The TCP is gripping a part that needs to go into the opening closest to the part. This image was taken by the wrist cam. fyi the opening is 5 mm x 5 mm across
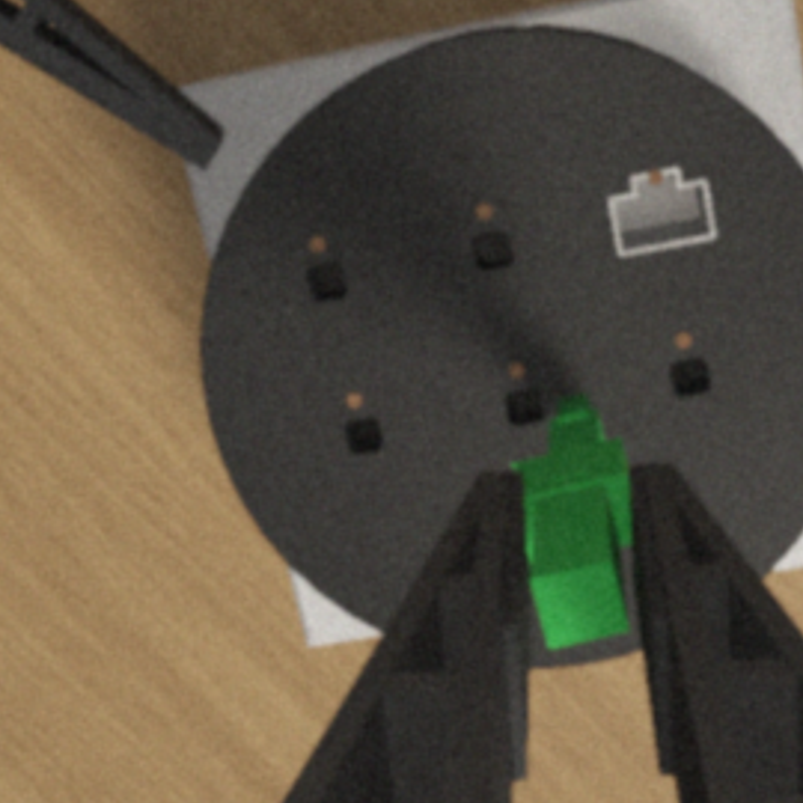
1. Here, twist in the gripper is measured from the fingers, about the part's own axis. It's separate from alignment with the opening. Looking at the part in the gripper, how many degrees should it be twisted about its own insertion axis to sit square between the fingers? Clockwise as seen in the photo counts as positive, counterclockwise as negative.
11°
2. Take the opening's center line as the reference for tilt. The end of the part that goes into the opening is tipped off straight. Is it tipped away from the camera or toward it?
away
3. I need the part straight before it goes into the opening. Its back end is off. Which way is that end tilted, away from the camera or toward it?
Toward the camera.
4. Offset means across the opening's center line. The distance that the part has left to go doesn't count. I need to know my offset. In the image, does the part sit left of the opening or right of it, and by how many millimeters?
Right of it, 7.0 mm
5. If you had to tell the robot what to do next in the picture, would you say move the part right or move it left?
I'd say move it left.
